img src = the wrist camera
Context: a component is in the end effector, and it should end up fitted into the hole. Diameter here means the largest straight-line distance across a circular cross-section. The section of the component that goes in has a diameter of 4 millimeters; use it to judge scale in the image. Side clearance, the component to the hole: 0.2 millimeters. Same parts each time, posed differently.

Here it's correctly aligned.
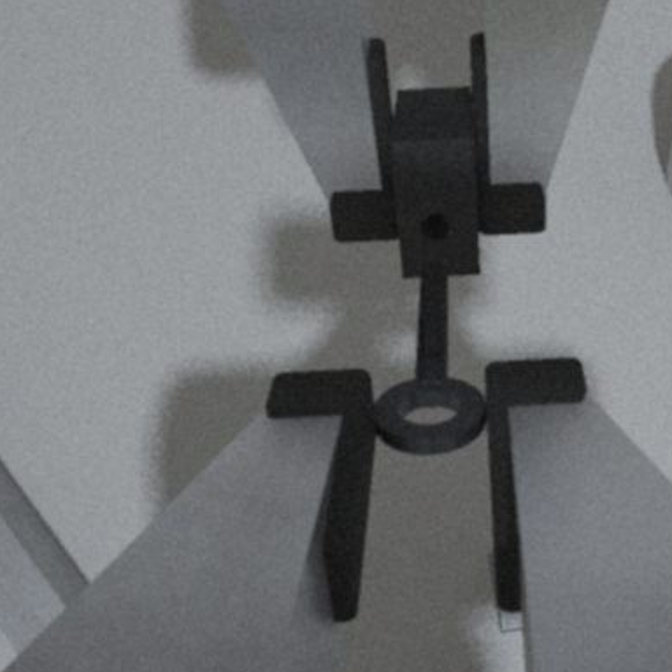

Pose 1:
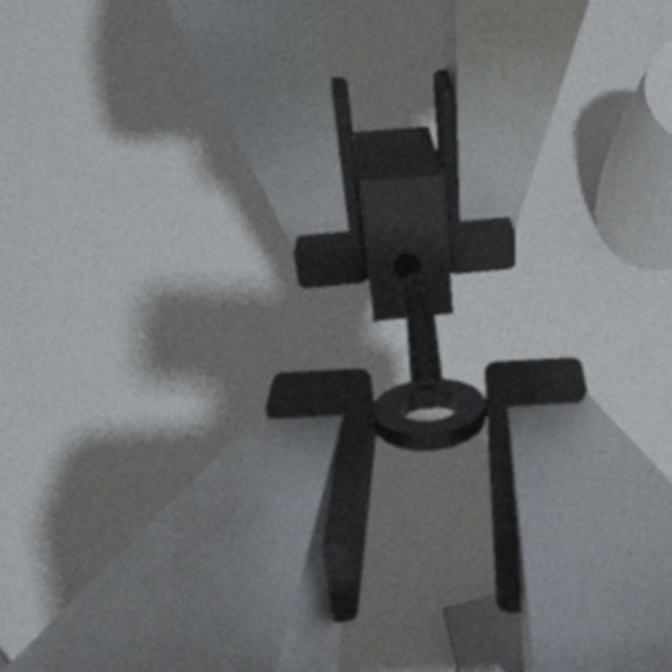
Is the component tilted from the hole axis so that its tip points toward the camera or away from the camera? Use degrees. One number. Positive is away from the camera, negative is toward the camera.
+1.3
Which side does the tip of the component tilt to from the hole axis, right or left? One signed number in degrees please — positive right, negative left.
+2.2

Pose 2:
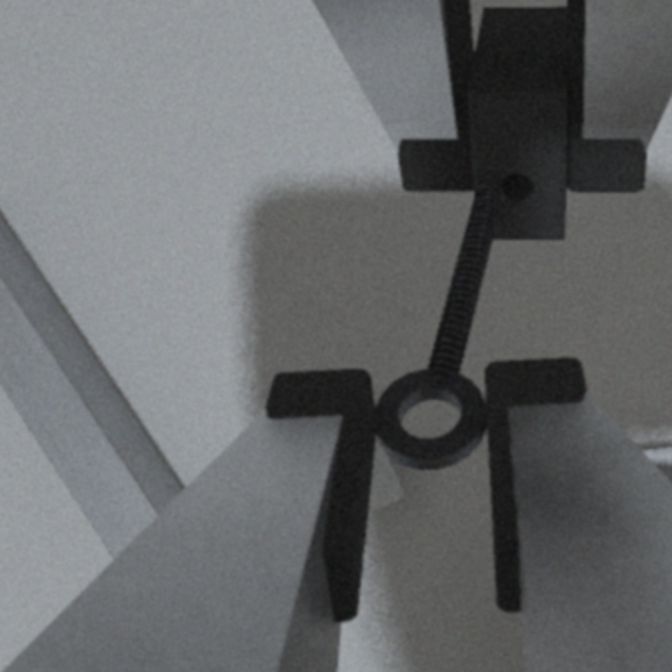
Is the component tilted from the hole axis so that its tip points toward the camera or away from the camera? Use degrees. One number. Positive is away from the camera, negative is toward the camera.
-11.5
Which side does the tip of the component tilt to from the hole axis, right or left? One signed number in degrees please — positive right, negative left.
+5.3

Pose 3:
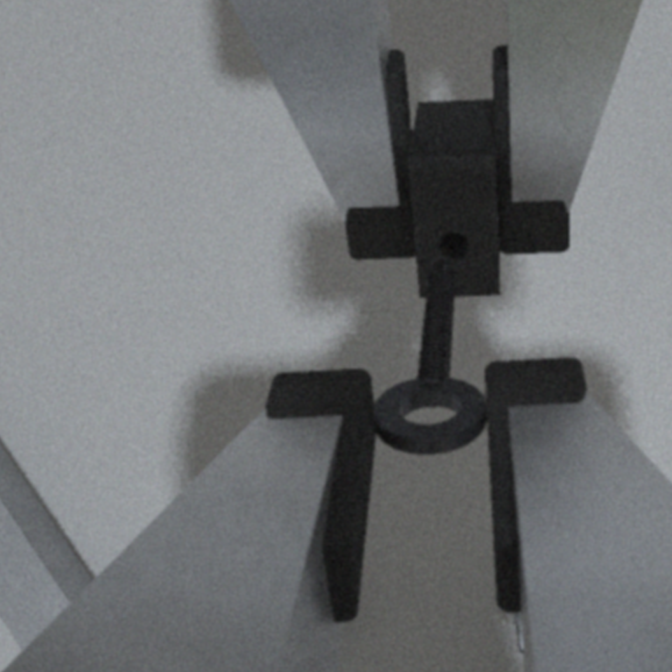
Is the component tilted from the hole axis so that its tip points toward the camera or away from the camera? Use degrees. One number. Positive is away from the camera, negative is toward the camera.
0.0
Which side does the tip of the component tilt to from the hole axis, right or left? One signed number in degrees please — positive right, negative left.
0.0

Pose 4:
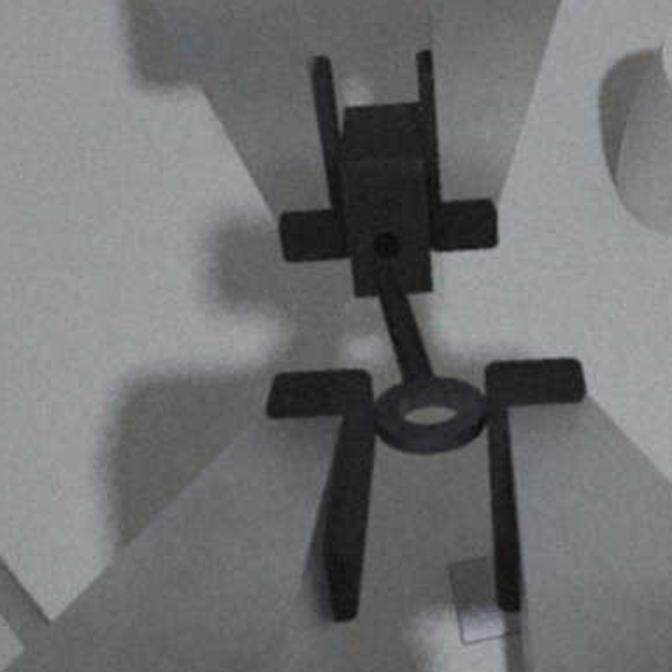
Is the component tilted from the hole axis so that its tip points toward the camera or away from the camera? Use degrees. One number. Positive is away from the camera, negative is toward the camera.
+0.7
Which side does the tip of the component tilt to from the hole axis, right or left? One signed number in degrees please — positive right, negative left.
-7.8

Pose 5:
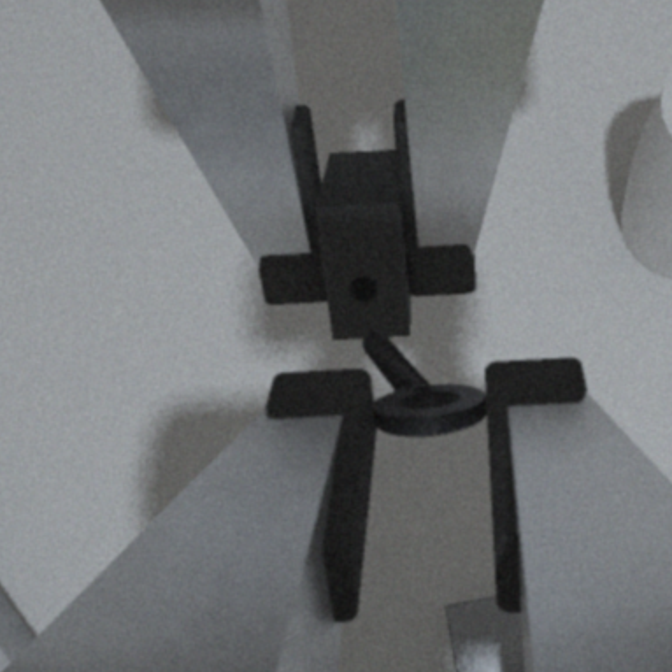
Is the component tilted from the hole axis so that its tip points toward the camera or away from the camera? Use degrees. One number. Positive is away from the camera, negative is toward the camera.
+17.3
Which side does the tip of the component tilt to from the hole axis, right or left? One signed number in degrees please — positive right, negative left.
-10.1

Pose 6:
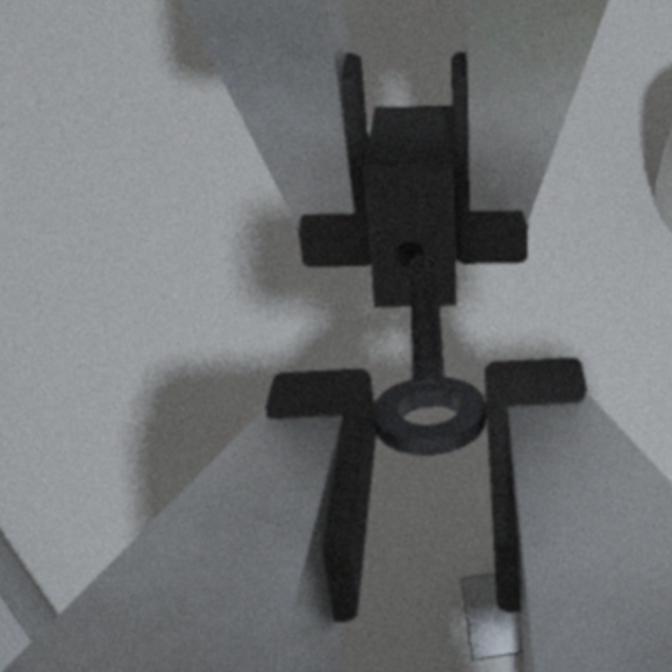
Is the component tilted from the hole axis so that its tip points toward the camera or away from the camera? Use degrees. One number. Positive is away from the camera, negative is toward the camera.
-0.2
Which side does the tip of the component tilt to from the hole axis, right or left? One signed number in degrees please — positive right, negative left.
-2.4

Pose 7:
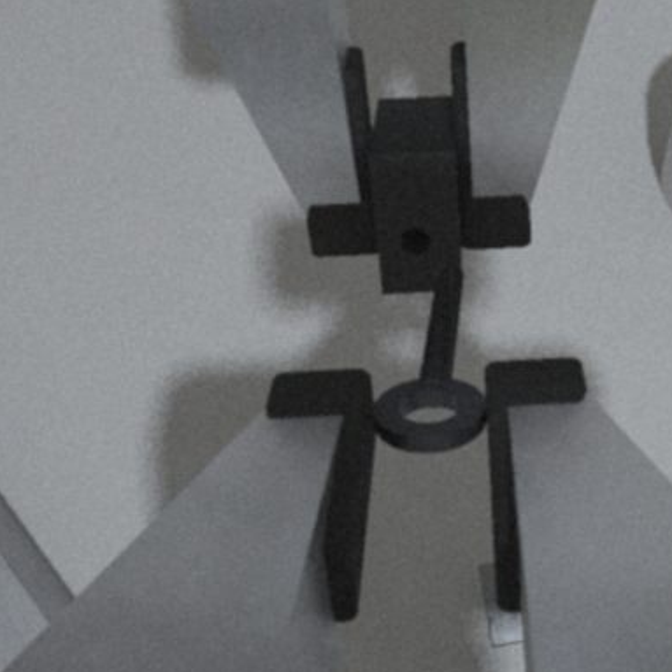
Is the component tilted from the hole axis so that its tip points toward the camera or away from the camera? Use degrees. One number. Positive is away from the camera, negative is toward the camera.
+1.4
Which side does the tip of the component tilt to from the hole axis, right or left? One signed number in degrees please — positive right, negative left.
+3.5
